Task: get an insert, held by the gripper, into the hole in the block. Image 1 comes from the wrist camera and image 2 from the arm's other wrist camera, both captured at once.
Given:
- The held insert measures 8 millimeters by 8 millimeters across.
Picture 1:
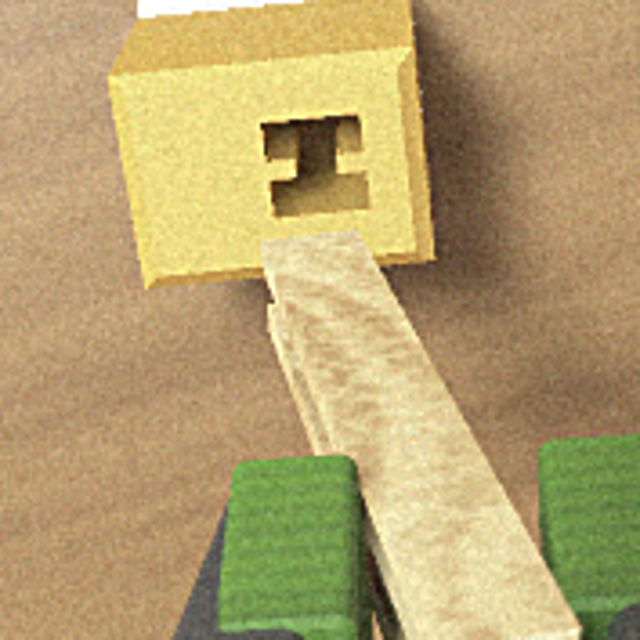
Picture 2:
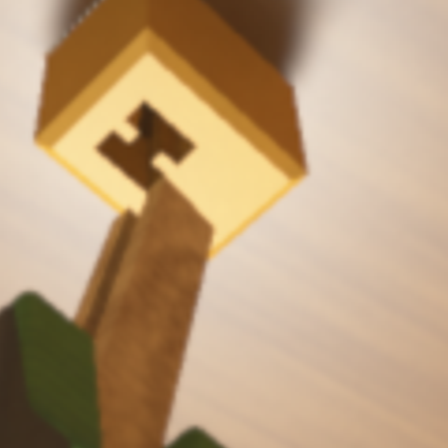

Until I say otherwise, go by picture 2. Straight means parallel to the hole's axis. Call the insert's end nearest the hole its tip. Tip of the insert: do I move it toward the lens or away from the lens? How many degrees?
Toward the lens, 7°
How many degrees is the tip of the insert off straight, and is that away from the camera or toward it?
7°, away from the camera
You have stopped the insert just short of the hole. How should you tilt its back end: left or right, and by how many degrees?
Right, 7°
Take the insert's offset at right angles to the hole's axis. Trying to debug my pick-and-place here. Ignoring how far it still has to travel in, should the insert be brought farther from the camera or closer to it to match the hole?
Farther
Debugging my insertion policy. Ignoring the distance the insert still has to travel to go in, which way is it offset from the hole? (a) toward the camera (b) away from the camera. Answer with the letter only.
a
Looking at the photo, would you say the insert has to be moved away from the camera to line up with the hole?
Yes
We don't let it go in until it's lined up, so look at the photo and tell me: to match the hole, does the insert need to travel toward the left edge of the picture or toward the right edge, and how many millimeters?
Toward the left edge, 2.2 mm
